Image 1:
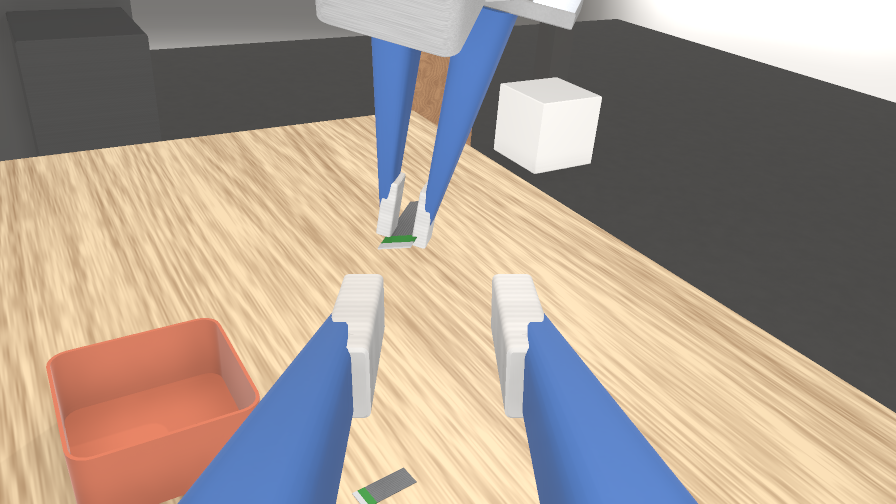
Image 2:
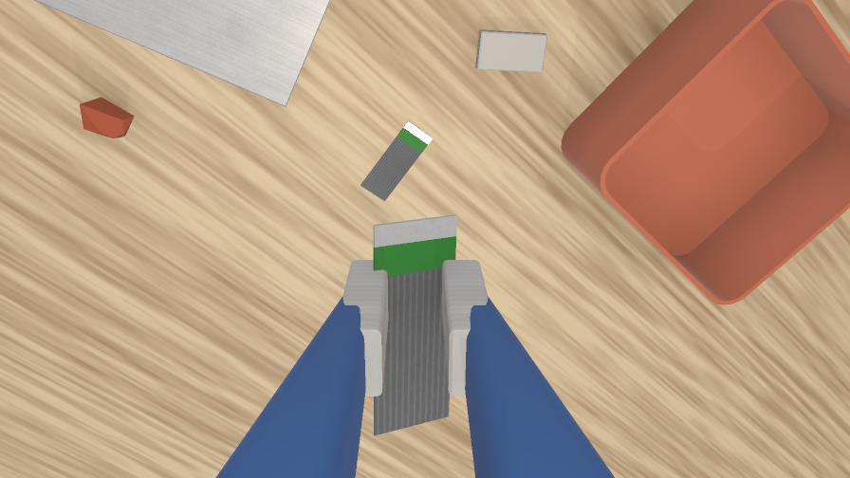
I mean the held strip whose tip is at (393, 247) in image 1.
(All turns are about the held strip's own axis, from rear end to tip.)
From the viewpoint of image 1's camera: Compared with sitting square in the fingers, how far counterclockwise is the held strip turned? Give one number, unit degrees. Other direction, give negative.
25
